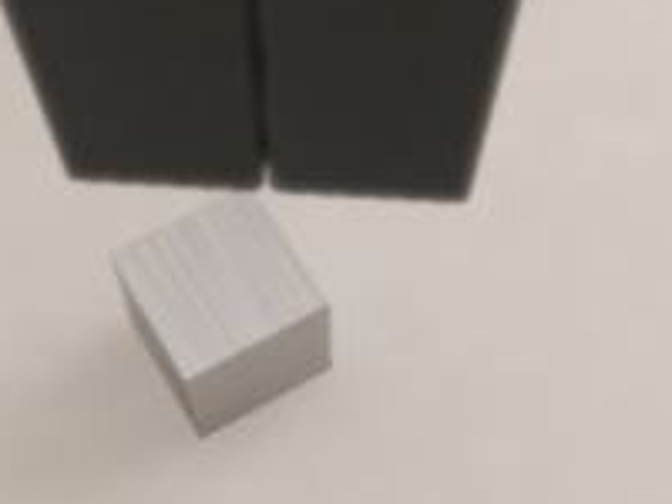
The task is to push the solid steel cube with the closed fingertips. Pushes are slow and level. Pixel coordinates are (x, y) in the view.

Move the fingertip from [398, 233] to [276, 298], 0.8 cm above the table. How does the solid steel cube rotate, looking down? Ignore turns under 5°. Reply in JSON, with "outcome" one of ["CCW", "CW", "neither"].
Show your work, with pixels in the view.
In the view, it goes mostly left.
The center of mass is at [224, 312]. Projected to the push's height, it's at [227, 325].
The push's line passes through the center of mass.
Pushing left, through the center of mass, slides it with almost no turn.
Answer: {"outcome": "neither"}
